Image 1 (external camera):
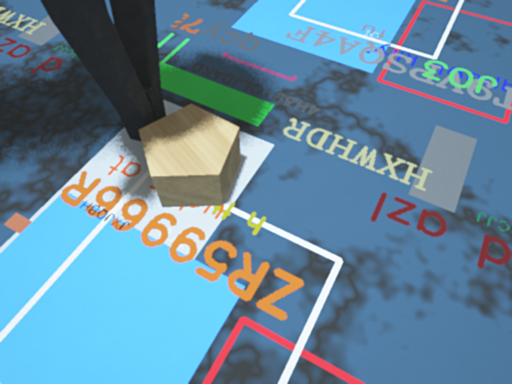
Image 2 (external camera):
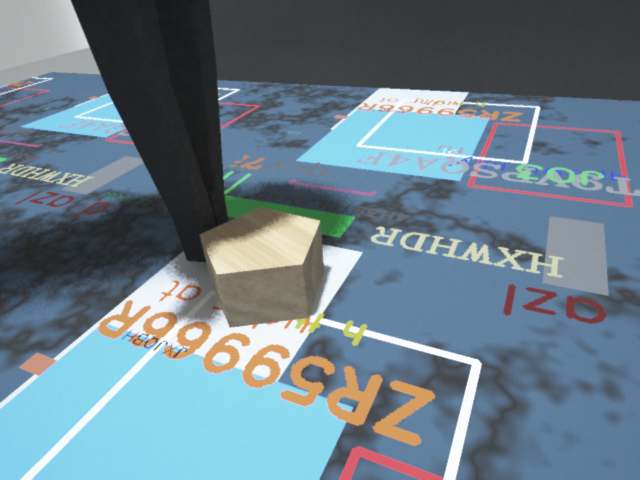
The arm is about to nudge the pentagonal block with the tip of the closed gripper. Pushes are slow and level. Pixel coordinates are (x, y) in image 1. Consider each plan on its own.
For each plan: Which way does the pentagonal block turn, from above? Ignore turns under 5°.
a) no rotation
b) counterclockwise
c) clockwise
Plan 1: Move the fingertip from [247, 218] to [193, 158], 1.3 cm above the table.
a
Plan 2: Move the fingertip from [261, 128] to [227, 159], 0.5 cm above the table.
c
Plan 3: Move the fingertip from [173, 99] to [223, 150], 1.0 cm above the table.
c
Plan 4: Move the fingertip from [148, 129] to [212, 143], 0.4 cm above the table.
c
